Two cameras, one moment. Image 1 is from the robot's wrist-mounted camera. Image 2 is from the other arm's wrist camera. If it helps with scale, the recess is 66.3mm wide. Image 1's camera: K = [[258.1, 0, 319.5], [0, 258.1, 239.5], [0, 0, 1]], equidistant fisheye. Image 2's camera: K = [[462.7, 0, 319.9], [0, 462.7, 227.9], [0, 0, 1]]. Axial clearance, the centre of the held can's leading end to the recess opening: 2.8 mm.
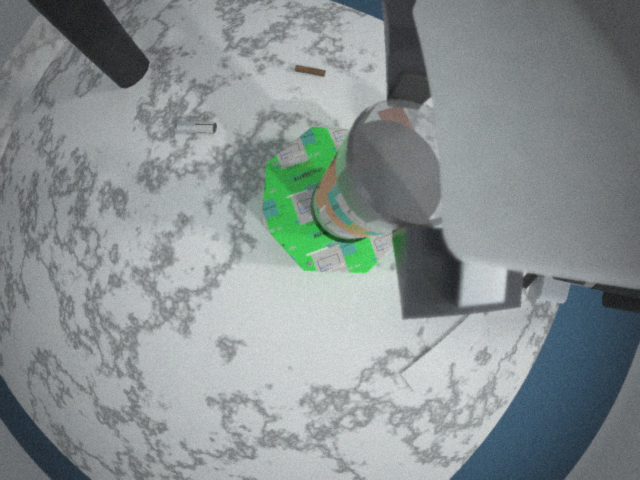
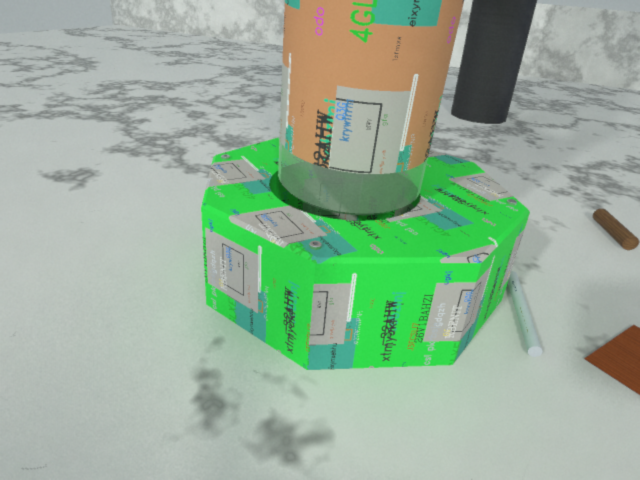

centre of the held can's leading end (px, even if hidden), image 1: [347, 204]
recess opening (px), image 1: [347, 206]
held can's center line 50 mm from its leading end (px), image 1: [365, 192]
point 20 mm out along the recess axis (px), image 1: [351, 202]
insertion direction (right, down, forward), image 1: [-0.05, 0.03, 1.00]
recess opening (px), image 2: [344, 185]
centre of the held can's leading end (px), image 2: [348, 180]
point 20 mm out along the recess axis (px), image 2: [349, 141]
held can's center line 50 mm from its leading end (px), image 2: [364, 62]
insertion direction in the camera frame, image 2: [-0.07, 0.88, 0.47]
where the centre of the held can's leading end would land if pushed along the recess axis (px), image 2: [348, 186]
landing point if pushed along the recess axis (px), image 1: [347, 204]
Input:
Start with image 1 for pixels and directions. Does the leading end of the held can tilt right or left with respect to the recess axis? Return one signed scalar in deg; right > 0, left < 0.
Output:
-5
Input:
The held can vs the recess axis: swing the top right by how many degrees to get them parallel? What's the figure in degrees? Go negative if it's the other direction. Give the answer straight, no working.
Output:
-5
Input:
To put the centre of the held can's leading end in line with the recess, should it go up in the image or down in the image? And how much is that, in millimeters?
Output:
down, 1.6 mm
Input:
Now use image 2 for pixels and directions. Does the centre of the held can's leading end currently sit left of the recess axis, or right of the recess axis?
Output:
right
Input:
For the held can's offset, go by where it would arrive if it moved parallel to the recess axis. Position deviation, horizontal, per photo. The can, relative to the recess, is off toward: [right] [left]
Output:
Right
